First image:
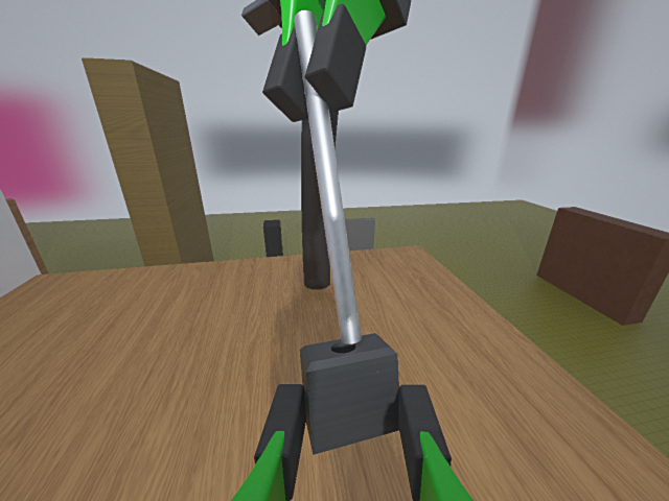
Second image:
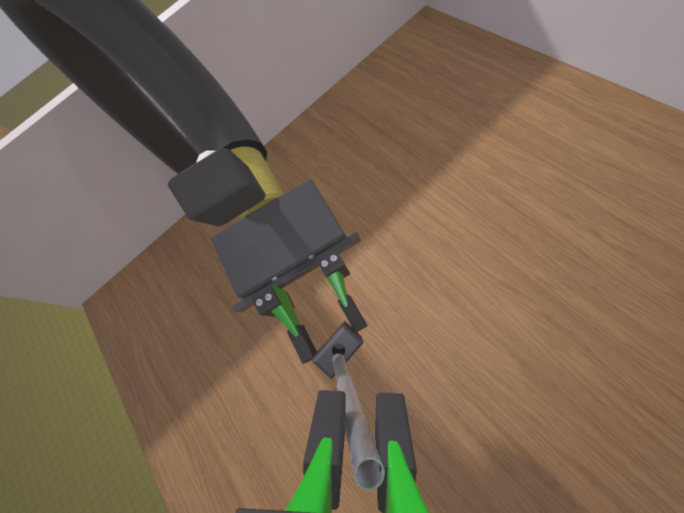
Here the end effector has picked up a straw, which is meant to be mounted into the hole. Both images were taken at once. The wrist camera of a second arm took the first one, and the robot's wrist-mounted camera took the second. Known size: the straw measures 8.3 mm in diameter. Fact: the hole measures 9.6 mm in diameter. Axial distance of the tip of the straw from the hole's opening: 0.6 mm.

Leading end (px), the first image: (351, 339)
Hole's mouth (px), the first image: (343, 347)
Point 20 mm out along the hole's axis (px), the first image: (339, 296)
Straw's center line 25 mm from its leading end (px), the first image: (342, 278)
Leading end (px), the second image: (338, 359)
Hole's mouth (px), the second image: (338, 350)
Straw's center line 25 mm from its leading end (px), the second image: (341, 369)
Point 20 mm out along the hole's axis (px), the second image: (337, 357)
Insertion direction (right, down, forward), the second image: [-0.02, 0.12, 0.99]
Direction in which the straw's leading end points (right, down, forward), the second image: [-0.11, 0.11, 0.99]
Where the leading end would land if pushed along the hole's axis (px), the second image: (338, 359)
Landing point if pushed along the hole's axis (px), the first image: (351, 341)

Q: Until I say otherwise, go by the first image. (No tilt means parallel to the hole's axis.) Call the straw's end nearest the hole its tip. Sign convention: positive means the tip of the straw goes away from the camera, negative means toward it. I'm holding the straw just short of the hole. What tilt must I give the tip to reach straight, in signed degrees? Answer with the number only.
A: 3

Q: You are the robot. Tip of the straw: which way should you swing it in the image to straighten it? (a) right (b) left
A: b

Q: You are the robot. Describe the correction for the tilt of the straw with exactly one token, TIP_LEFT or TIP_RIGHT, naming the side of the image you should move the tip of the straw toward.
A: TIP_LEFT

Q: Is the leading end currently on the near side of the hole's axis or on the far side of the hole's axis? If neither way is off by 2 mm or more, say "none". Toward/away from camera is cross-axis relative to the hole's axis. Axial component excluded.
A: Far side

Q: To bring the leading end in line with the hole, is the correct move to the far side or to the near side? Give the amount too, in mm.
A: 5 mm to the near side

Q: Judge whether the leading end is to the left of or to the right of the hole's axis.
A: Right

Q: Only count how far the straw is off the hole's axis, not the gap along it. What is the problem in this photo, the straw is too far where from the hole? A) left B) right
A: B

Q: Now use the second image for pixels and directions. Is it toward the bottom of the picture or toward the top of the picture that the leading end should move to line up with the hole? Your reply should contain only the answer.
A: Up

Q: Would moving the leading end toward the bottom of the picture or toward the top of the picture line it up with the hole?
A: Up
